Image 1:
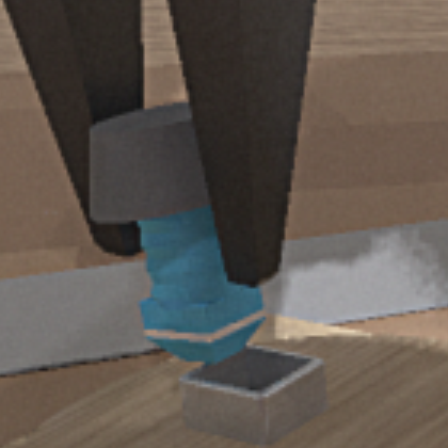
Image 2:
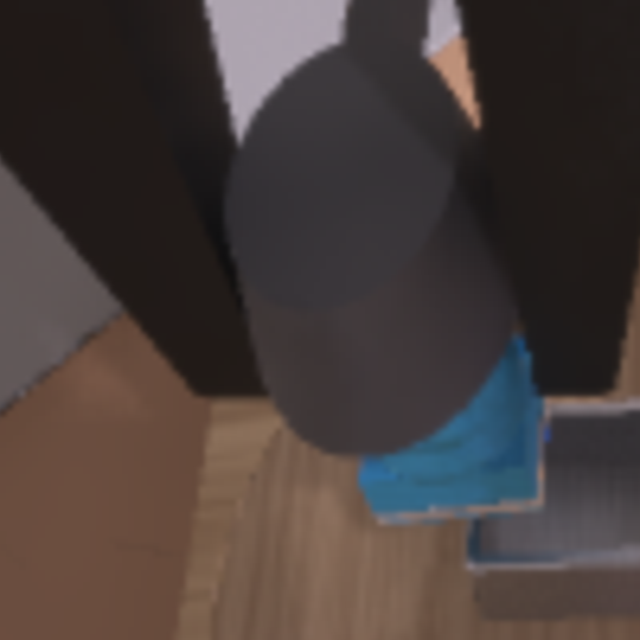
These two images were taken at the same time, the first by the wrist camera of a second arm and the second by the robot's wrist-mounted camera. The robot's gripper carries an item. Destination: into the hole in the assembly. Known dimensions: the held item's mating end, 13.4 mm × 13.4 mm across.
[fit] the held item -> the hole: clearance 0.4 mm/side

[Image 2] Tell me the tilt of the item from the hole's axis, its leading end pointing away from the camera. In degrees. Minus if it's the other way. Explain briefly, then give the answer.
If it were straight, the item would be seen about 36° from end-on
It's seen about 39° from end-on
Its back end leans 39 - 36 = 3° farther from the camera, so its leading end points closer to the camera
=> -3

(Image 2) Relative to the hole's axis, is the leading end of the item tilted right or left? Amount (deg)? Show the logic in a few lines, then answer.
Leading end at (480, 484)
30 mm back along its center line: (377, 248)
If it were straight, that would be at (418, 253)
The difference has a component of 39.6 px left
At about 13.76 px/mm, that's 39.6 / 13.76 = 2.9 mm
Its back end leans asin(2.9 / 30) = 6° that way, so its leading end points right
=> 6° right

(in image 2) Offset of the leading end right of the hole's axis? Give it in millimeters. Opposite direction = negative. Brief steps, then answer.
Leading end at (480, 484), hole at (567, 480)
Gap along the axis ≈ 1.3 mm
Pushed straight in, it lands at (482, 492)
Its miss has a component of 85.1 px left
Scale that way ≈ 11.82 px/mm
Offset = 85.1 / 11.82 = 7.2 mm
=> -7.2

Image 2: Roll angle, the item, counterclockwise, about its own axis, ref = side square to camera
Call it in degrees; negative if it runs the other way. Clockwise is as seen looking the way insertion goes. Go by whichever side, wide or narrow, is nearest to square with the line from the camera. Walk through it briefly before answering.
Across its leading end, its midline runs from (441, 487) to (519, 480)
Square to the camera, that would run from (442, 500) to (517, 468)
So it's rolled about 23° clockwise
=> -23
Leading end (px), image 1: (212, 355)
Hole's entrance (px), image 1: (252, 368)
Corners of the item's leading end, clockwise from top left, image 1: (181, 360), (209, 346), (241, 349), (214, 363)
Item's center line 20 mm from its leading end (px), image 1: (188, 233)
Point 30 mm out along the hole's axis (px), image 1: (230, 185)
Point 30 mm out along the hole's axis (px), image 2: (519, 251)
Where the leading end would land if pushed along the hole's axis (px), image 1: (213, 362)

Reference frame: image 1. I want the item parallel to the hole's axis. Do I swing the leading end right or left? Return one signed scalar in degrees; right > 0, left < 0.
-3

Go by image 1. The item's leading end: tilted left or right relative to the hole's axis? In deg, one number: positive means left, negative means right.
-3
